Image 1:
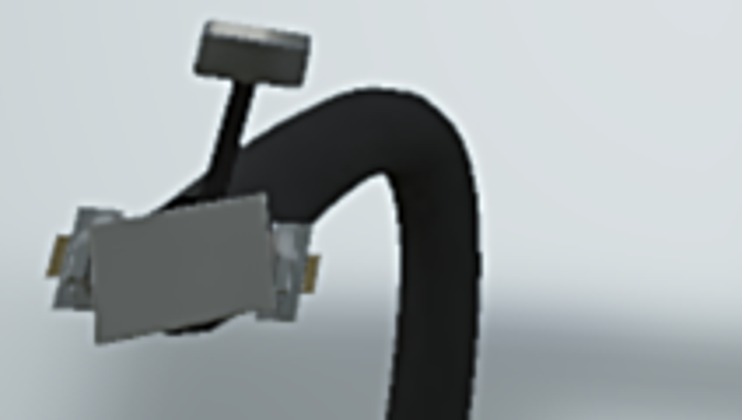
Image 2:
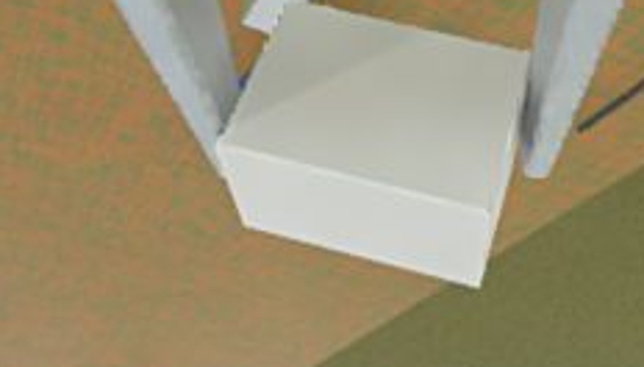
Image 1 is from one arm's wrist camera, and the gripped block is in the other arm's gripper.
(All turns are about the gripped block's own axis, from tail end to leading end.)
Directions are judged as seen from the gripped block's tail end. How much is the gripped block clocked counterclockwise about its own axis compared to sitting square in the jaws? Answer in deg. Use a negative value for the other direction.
-16
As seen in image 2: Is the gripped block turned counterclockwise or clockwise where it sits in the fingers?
Clockwise
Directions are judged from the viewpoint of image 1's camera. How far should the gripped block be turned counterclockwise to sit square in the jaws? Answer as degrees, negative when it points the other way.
-16
